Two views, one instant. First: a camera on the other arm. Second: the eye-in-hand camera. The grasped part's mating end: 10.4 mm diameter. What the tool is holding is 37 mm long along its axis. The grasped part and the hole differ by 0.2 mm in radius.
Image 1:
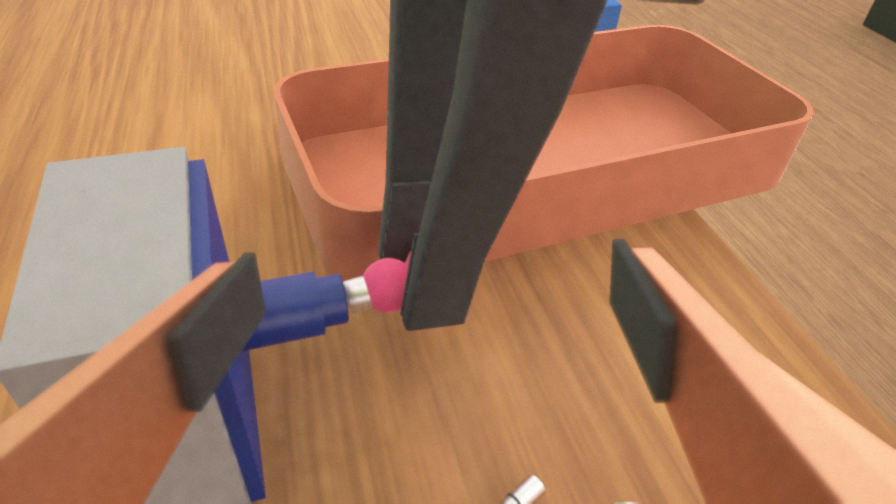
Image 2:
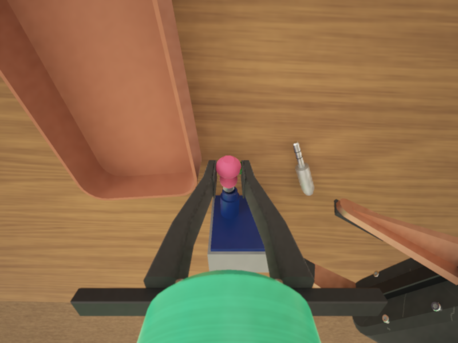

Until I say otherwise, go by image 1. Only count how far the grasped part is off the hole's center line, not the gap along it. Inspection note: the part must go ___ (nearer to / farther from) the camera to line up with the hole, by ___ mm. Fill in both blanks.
Nearer to, 2.1 mm
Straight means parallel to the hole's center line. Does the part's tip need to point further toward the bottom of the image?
No
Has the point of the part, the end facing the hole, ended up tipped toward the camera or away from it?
Away from it
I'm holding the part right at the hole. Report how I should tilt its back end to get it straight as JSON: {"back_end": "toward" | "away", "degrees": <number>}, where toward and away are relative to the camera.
{"back_end": "away", "degrees": 7}
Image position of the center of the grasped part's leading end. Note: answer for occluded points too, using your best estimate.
(347, 298)
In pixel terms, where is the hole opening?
(343, 298)
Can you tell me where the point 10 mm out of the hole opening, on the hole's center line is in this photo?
(376, 291)
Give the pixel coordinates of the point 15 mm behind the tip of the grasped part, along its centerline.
(395, 283)
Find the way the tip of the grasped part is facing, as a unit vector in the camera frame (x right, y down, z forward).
[-0.95, 0.29, -0.15]
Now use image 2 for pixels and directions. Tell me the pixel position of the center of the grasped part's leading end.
(228, 188)
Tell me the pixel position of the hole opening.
(229, 190)
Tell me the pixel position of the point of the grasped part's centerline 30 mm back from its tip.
(228, 165)
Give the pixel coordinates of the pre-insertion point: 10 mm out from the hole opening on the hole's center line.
(229, 182)
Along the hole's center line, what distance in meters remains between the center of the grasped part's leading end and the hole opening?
0.0012 m
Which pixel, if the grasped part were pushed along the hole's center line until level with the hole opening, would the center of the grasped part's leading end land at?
(228, 189)
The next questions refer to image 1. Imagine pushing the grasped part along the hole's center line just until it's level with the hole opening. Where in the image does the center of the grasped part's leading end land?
(343, 298)
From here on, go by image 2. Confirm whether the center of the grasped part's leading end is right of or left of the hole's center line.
left
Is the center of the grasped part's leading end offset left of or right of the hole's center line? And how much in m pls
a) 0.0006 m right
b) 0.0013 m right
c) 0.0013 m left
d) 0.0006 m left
c
